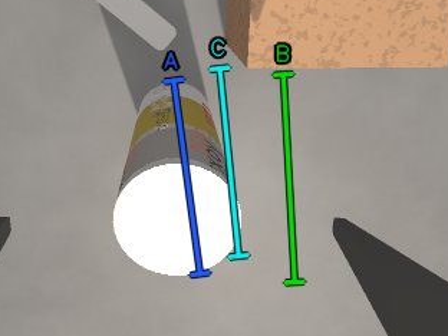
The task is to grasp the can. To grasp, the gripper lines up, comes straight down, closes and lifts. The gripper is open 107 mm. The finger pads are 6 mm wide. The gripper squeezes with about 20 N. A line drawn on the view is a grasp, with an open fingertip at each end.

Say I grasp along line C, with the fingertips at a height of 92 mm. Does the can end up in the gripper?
No.
